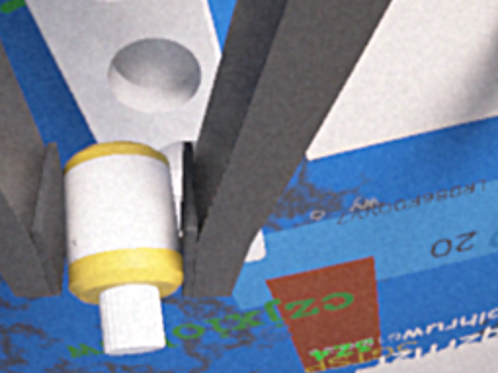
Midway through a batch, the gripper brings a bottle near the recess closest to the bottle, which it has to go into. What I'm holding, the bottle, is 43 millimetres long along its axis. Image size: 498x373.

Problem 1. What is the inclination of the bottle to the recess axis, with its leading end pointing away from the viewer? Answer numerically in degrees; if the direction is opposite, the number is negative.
-17
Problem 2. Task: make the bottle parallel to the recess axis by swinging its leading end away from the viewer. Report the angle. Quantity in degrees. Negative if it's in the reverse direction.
17
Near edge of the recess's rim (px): [158, 37]
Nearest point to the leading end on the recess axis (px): [153, 165]
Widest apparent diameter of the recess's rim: 94 px
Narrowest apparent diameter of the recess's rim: 74 px
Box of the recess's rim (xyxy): [107, 37, 201, 112]
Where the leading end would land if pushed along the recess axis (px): [123, 74]
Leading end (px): [115, 163]
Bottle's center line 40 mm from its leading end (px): [132, 335]
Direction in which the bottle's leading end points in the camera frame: [-0.12, -0.94, 0.30]
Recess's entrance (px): [154, 77]
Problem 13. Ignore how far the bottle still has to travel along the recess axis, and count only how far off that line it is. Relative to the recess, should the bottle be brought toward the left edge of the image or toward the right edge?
It should be brought toward the right edge.
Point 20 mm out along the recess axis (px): [154, 123]
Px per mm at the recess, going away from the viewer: 2.9
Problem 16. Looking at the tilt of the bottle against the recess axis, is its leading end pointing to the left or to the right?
Left
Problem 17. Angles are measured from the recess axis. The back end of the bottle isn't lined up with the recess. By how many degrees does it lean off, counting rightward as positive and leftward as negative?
+8°
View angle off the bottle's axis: 63°
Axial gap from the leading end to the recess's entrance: 0.0347 m
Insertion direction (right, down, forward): [-0.01, -0.82, 0.58]
